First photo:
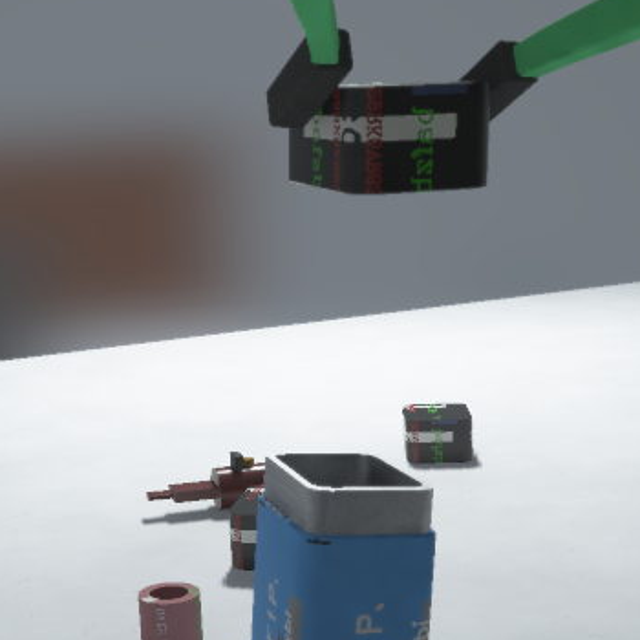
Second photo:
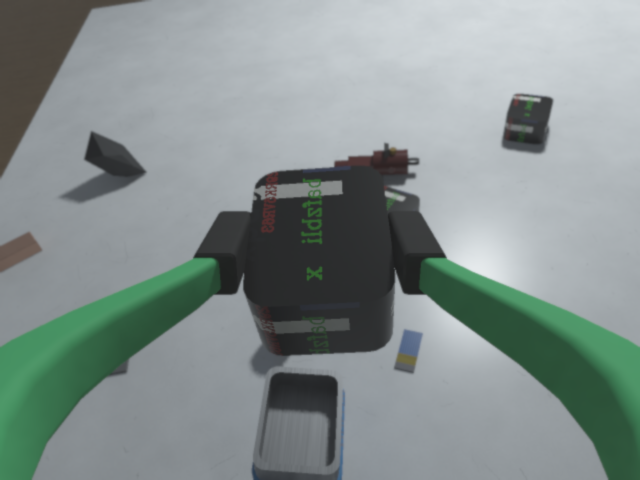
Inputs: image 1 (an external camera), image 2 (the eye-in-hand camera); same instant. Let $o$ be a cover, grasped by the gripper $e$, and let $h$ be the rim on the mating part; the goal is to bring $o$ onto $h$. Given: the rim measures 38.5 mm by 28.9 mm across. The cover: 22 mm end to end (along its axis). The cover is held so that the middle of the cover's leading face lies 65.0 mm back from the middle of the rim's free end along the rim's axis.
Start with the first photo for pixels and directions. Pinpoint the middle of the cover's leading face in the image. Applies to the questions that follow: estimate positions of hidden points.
[383, 183]
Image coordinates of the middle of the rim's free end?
[345, 469]
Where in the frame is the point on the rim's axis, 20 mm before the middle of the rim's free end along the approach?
[350, 382]
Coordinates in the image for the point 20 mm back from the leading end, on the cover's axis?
[384, 93]
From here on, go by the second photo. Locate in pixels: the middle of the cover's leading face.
[325, 282]
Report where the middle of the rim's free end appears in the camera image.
[300, 416]
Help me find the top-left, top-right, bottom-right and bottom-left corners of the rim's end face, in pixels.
[267, 365], [343, 370], [339, 475], [250, 468]
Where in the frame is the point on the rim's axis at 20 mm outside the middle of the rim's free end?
[299, 386]
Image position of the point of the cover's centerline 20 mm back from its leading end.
[319, 233]
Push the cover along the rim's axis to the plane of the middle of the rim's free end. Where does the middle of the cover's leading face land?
[321, 402]
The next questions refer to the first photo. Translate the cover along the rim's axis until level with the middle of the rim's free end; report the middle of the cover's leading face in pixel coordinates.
[365, 463]
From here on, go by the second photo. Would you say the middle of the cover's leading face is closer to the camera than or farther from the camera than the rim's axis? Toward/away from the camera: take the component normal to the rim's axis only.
farther
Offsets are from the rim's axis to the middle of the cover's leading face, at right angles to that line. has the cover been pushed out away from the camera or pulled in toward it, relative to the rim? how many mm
pushed out away from the camera, 5 mm
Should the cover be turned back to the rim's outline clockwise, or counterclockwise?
clockwise
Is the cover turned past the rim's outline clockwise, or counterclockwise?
counterclockwise
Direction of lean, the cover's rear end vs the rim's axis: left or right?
left
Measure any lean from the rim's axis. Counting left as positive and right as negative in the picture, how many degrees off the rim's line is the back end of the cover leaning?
6°
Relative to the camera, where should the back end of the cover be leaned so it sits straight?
Away from the camera
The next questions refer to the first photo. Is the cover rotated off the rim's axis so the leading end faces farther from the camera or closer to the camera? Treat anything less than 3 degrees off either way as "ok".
farther
